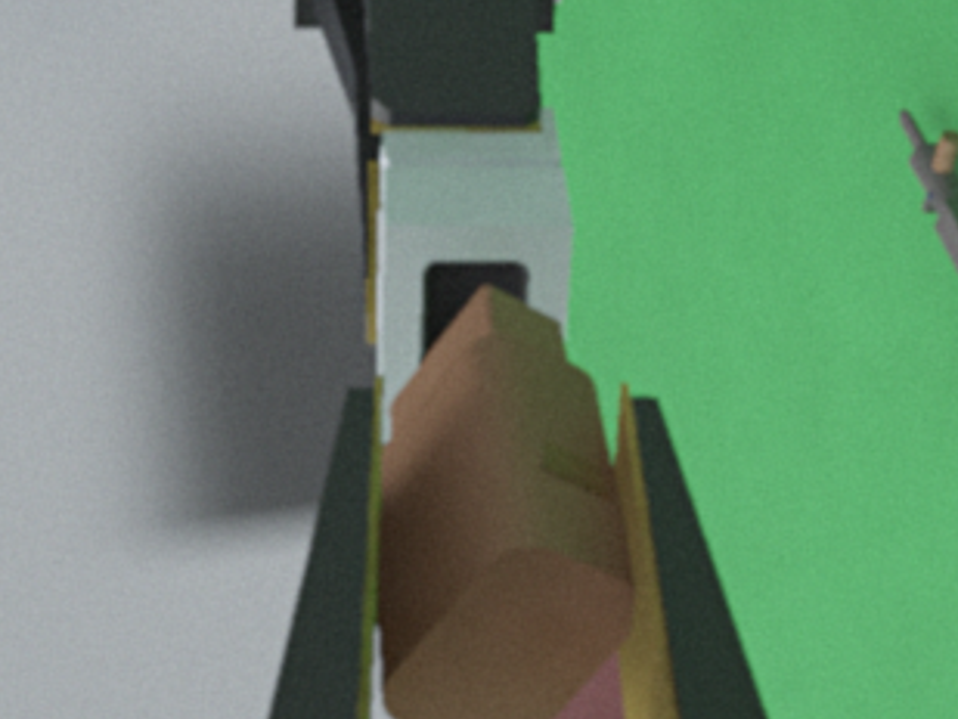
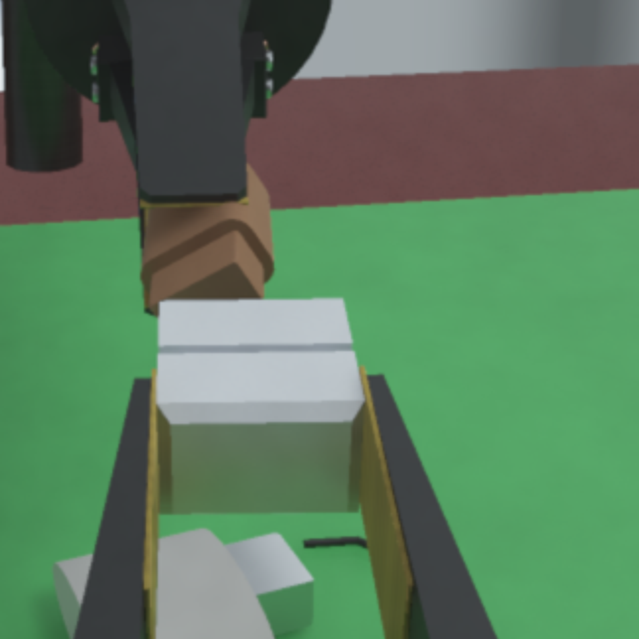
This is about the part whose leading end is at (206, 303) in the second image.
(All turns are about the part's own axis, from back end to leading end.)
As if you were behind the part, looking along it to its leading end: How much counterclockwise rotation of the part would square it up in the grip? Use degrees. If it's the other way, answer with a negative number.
32
